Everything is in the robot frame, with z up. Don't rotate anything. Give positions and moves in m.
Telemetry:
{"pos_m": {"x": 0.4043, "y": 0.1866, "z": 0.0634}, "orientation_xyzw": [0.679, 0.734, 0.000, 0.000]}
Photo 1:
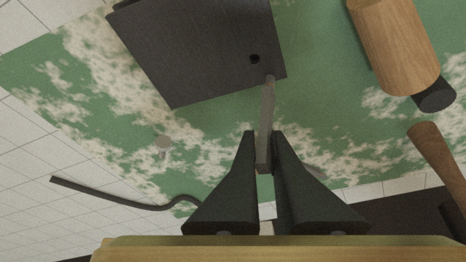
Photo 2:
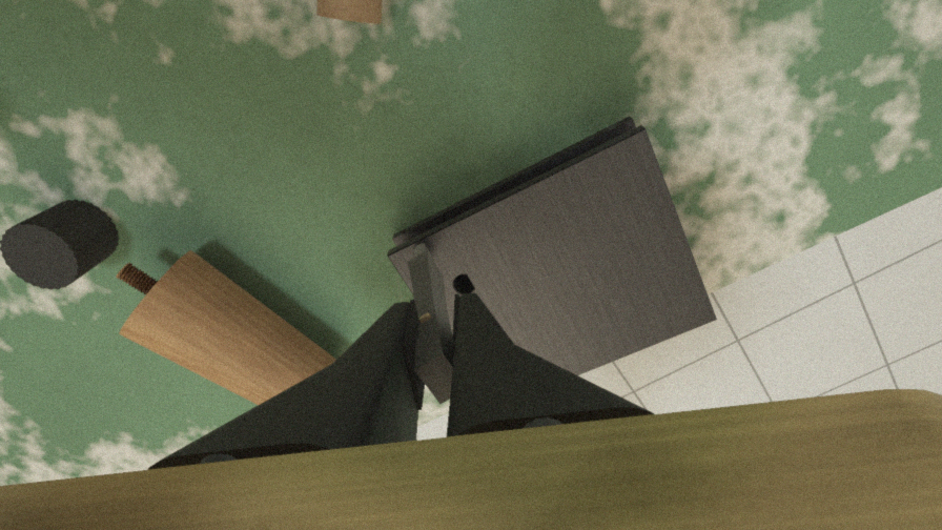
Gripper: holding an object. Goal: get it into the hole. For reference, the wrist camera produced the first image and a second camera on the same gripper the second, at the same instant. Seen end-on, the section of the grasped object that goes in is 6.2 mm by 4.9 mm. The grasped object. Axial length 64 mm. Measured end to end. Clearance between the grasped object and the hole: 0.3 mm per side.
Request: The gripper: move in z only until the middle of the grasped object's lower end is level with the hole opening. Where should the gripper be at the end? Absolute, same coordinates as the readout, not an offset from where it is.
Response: {"x": 0.4043, "y": 0.1866, "z": 0.0626}
